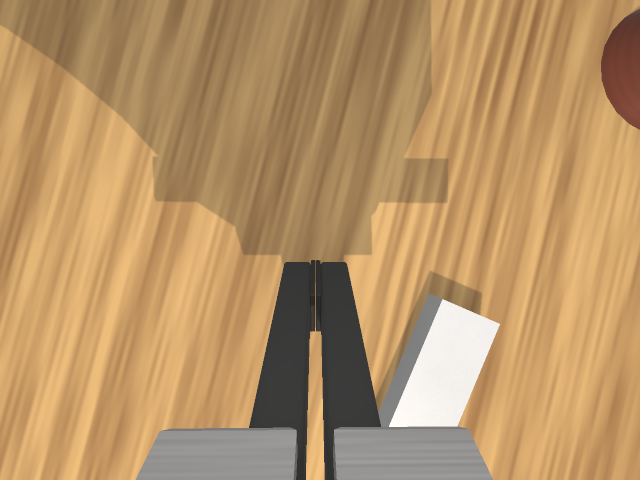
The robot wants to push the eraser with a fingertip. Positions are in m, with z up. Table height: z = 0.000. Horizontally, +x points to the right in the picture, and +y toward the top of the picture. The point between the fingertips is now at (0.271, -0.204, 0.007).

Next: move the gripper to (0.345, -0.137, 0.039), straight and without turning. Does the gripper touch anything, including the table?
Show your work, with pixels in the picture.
Path of the gripper's tip: (315, 276) to (608, 24)
Height above the table: 0.007 m to 0.039 m
Nothing is in the way.
Answer: No

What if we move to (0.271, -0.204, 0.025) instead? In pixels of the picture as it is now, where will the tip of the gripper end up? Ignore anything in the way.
(315, 283)
